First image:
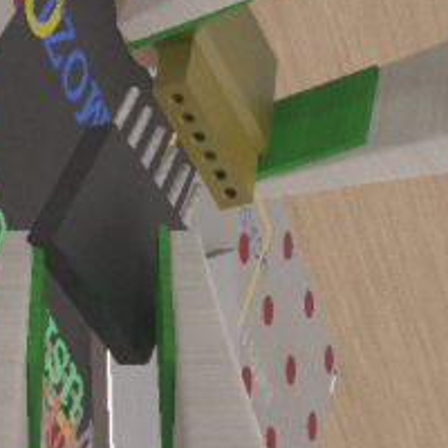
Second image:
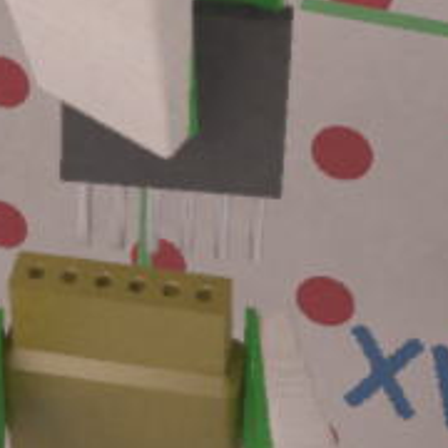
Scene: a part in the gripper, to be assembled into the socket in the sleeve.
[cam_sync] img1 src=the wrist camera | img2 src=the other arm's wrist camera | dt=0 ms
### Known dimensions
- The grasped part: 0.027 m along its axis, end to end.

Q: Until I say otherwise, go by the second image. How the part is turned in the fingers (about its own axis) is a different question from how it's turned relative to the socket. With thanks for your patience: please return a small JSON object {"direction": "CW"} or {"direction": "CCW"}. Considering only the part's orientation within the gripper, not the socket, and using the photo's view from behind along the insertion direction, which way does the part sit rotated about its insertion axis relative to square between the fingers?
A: {"direction": "CCW"}
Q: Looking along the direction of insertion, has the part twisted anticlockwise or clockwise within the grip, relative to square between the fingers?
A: anticlockwise
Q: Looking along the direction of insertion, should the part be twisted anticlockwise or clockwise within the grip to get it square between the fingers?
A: clockwise
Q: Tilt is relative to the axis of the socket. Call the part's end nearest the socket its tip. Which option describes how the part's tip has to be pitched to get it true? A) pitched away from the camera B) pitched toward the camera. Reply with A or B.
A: A
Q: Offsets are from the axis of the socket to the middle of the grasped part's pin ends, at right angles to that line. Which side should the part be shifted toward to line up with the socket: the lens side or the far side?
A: the lens side
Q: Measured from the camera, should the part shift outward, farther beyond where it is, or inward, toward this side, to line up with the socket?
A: Inward
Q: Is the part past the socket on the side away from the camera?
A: Yes
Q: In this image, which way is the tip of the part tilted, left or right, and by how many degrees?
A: Left, 3 degrees
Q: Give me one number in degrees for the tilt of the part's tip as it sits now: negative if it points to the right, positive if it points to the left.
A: +3°
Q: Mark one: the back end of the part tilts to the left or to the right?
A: right
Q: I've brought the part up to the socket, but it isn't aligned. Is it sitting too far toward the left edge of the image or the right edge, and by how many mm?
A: The right edge, 5.1 mm
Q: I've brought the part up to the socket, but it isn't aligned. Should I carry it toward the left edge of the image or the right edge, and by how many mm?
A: The left edge, 5.1 mm
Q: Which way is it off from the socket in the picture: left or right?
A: Right
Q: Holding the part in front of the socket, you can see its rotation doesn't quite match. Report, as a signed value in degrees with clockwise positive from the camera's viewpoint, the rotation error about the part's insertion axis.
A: -4 degrees
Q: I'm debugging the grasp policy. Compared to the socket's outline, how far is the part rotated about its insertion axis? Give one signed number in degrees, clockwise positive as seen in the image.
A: -4°
